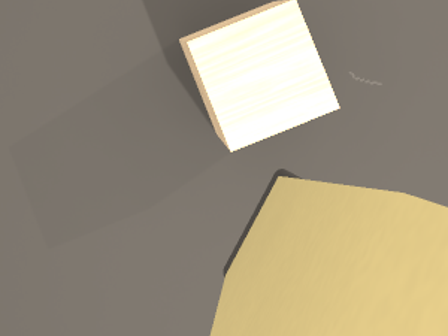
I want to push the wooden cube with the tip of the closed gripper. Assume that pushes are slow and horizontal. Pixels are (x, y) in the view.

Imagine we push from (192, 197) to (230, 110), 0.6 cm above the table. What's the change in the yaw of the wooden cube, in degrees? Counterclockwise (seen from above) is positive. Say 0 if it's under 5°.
0

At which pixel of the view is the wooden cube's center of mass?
(253, 71)

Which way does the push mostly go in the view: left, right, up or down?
up
